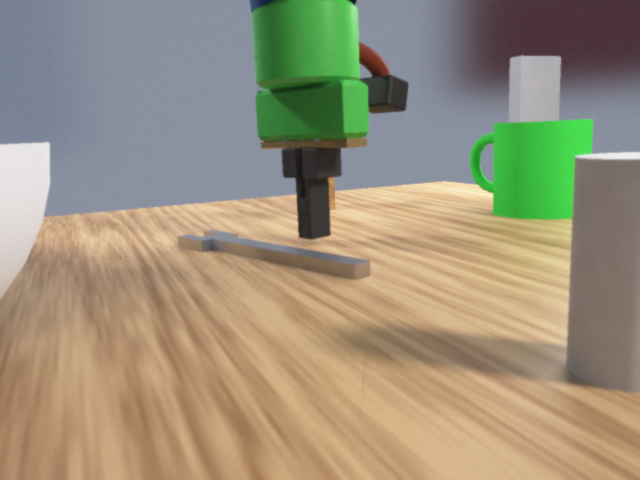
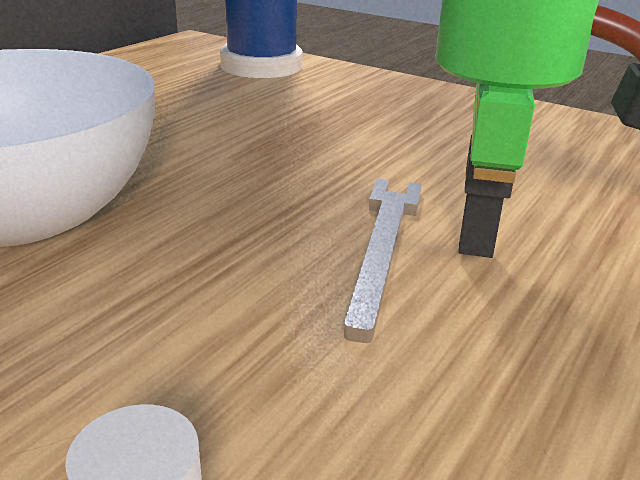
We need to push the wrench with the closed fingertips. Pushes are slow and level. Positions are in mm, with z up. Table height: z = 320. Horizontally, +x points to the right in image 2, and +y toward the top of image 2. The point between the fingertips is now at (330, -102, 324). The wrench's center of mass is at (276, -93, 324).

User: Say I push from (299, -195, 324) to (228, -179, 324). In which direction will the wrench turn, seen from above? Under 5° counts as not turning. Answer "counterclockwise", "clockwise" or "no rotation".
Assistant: clockwise
